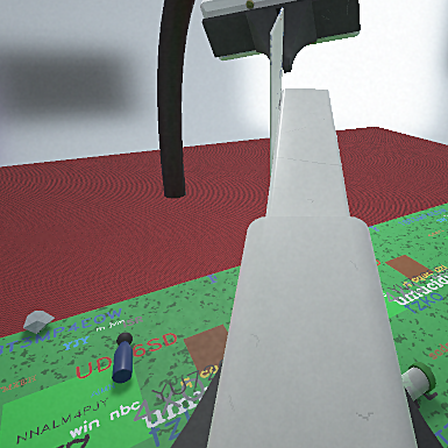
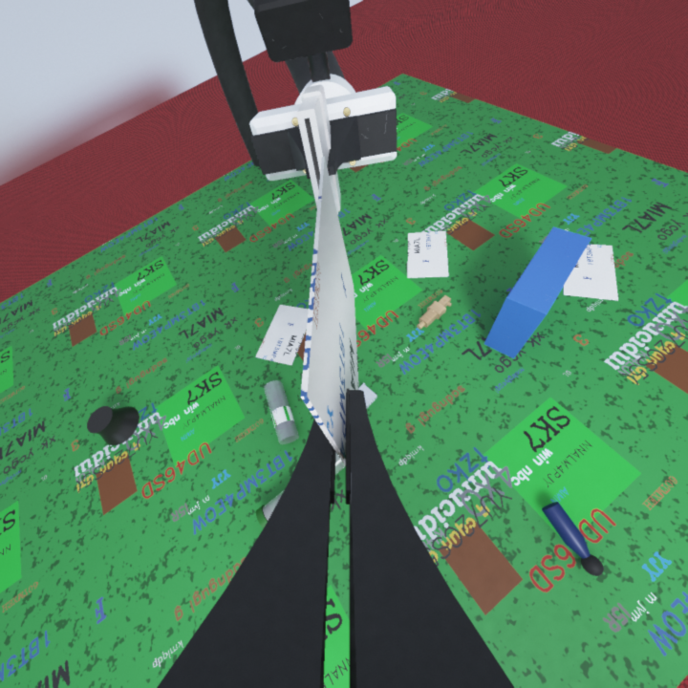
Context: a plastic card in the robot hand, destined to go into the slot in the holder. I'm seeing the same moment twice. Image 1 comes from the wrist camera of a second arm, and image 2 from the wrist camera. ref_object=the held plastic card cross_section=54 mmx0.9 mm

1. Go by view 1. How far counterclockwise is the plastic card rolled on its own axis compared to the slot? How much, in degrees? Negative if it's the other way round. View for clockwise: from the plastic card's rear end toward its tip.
+2
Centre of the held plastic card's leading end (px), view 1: (271, 117)
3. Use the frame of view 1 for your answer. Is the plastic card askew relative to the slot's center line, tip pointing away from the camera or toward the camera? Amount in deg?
4 degrees toward
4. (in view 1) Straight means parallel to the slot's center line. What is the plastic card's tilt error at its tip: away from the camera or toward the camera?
The tip is off by 4° toward the camera.
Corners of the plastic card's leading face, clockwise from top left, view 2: (322, 161), (325, 160), (353, 283), (351, 284)
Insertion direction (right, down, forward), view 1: [0.00, 0.59, -0.80]
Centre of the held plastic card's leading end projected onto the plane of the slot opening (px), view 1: (253, 222)
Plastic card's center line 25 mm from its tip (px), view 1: (275, 95)
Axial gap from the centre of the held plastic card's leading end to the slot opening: 58 mm
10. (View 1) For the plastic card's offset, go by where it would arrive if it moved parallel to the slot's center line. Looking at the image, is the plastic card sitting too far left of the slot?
Yes
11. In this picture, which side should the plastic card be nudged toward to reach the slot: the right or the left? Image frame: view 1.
It should be nudged toward the right.
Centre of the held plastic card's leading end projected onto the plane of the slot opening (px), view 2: (341, 179)
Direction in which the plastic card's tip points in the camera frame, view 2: [-0.01, -0.78, 0.63]
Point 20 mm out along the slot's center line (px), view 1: (304, 175)
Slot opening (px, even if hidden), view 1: (304, 222)
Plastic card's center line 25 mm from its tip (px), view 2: (341, 273)
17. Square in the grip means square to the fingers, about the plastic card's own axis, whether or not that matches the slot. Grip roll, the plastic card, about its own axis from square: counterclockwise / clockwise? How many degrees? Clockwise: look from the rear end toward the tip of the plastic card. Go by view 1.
13 degrees counterclockwise
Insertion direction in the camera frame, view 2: [0.00, -0.74, 0.68]
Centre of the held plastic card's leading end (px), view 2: (340, 233)
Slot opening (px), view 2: (319, 183)
